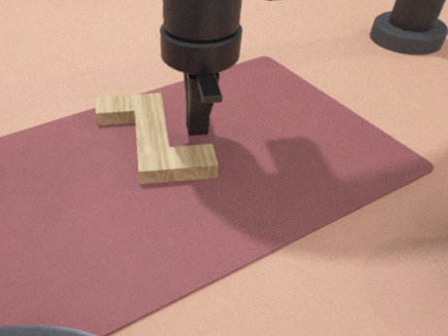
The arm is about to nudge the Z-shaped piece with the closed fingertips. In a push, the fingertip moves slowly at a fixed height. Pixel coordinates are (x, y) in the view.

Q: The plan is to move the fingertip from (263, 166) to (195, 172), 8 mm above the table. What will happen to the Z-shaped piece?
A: It slides, and turns clockwise by about 10° (seen from above).
